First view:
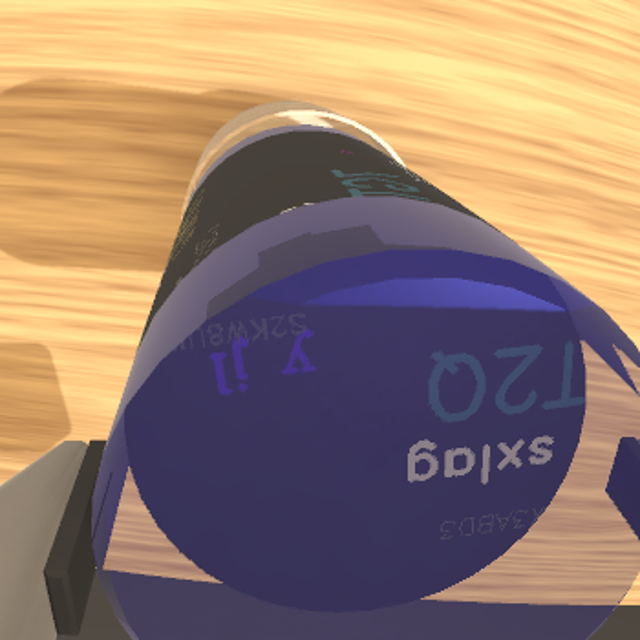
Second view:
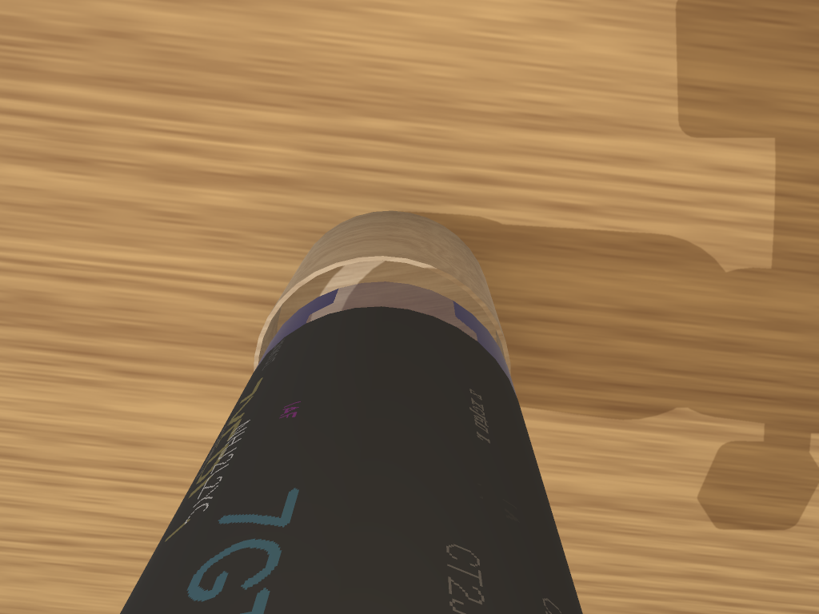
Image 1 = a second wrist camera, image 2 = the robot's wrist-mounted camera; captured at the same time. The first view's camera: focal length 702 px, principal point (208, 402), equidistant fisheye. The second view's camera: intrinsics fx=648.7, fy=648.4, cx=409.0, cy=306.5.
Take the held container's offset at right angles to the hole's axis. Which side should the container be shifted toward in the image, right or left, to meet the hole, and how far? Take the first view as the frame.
Right, 1.3 mm
